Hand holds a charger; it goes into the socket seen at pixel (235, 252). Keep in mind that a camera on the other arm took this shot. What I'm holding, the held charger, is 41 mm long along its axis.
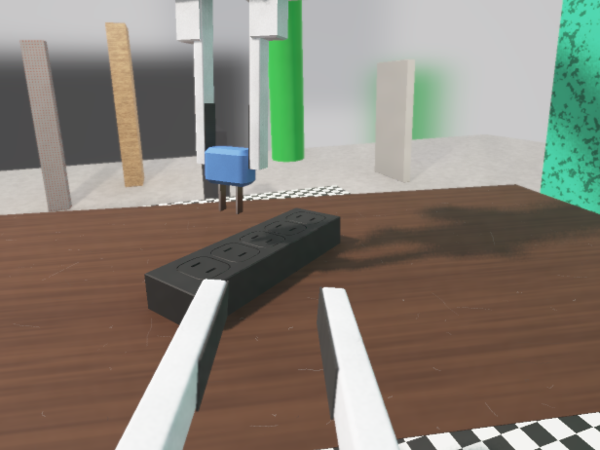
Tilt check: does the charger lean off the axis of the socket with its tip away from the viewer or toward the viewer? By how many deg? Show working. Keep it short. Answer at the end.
If it were straight, the charger would be seen about 72° from end-on
It's seen about 73° from end-on
Its back end leans 73 - 72 = 1° away from the viewer, so its tip points toward the viewer
=> 1° toward
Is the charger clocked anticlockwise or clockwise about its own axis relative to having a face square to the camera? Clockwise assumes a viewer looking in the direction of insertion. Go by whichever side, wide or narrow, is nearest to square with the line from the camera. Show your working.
Across its tip, its midline runs from [221, 210] to [240, 213]
Square to the camera, that would run from [219, 212] to [242, 211]
So it's rolled about 33° clockwise
=> Clockwise
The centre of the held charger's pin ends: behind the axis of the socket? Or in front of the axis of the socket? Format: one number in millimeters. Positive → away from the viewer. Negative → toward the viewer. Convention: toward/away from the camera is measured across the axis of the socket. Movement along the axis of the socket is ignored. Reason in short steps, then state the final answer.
Tip at [230, 211], socket at [235, 252]
Gap along the axis ≈ 23.0 mm
Pushed straight in, it lands at [233, 245]
Its miss has a component of 6.4 px away from the viewer
Scale that way ≈ 0.62 px/mm
Offset = 6.4 / 0.62 = 10.3 mm
=> 10.3
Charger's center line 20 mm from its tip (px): [230, 181]
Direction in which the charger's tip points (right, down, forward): [-0.02, 0.98, 0.20]
